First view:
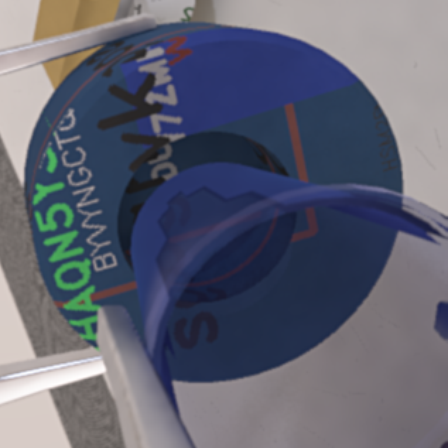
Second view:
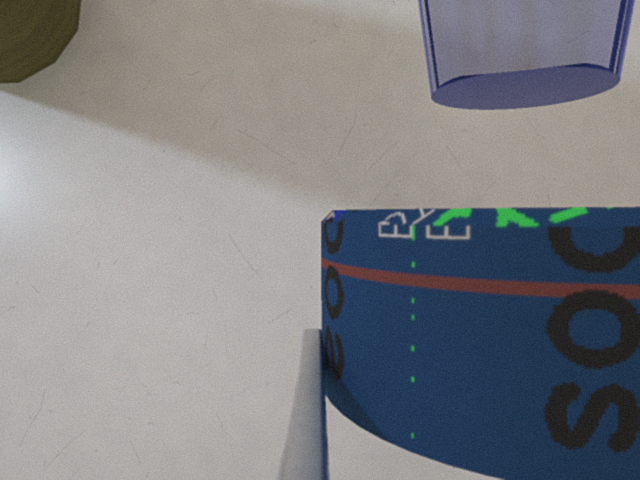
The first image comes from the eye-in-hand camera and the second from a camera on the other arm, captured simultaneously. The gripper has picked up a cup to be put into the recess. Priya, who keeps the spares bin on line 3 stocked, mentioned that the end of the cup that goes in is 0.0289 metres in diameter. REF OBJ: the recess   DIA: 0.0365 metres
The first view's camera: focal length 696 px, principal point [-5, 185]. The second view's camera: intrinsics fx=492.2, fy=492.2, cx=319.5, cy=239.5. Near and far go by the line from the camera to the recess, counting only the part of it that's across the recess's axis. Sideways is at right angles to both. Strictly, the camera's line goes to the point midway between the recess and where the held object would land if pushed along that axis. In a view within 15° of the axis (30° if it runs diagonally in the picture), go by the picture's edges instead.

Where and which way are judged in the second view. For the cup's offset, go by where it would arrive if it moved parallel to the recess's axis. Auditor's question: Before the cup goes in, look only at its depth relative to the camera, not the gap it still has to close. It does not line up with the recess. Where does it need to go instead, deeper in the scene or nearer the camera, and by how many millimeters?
Deeper in the scene, 5.4 mm
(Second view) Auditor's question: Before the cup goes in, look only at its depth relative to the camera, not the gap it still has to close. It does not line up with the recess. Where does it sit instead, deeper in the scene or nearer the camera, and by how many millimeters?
Nearer the camera, 5.4 mm
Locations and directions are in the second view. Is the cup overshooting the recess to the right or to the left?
left
